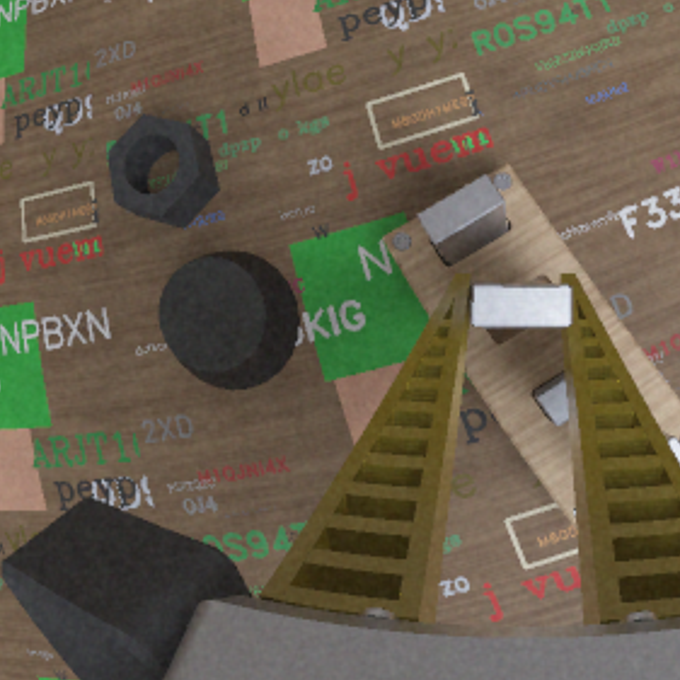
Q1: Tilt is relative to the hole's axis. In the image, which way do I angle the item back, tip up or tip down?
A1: Tip down

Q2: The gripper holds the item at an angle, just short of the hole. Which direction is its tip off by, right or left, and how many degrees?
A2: Left, 4.4 degrees

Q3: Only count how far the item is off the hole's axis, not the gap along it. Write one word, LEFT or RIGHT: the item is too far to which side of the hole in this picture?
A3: LEFT

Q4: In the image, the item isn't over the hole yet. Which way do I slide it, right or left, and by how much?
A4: Right, 3.3 mm

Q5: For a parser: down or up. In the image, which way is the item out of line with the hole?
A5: up

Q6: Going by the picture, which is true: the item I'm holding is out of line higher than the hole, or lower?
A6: higher

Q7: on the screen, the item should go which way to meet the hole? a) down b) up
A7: a

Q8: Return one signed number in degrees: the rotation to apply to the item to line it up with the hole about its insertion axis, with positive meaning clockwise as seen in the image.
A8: -33.5

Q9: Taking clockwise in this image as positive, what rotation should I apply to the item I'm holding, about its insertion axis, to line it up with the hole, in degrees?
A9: -33.5°
